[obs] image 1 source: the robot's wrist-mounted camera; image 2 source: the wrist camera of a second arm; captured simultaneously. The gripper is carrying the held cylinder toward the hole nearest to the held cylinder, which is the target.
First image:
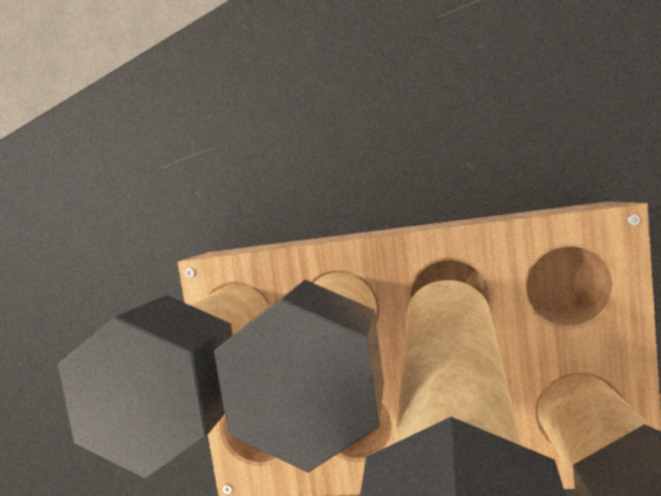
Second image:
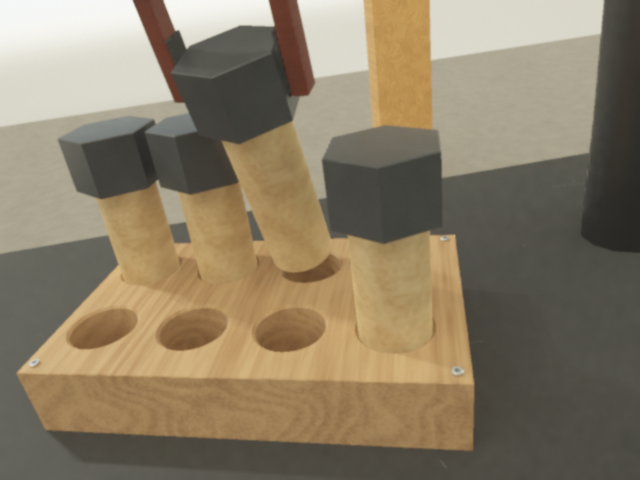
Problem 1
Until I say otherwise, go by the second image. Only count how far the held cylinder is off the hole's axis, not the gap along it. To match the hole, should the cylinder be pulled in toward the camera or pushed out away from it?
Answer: Pushed out

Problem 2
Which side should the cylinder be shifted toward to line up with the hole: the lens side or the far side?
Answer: the far side

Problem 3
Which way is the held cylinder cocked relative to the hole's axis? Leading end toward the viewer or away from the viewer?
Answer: Away

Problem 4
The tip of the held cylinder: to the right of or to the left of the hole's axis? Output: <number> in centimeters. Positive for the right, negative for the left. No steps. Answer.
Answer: -0.33

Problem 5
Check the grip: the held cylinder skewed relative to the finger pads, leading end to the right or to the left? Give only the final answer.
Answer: Right
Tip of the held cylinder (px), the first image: (447, 316)
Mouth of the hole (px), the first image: (449, 298)
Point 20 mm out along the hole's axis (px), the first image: (455, 311)
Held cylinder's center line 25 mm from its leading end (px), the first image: (450, 355)
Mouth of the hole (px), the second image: (310, 265)
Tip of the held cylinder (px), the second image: (302, 249)
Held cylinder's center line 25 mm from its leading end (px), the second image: (288, 212)
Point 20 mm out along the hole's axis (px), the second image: (305, 231)
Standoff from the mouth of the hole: 1.17 cm
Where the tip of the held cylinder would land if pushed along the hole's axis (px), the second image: (305, 269)
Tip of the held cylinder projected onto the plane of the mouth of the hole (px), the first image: (445, 309)

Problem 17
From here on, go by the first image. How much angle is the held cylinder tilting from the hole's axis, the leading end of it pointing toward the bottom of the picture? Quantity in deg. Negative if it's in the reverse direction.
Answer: -16

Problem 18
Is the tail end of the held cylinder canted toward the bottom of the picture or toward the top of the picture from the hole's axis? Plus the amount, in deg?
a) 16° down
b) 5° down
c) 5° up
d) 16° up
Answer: a

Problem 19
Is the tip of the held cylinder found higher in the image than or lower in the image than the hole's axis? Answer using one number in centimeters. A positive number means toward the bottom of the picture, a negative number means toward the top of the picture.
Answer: 0.44

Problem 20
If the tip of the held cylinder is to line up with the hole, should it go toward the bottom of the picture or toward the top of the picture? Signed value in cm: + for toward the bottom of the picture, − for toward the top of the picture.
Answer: -0.44
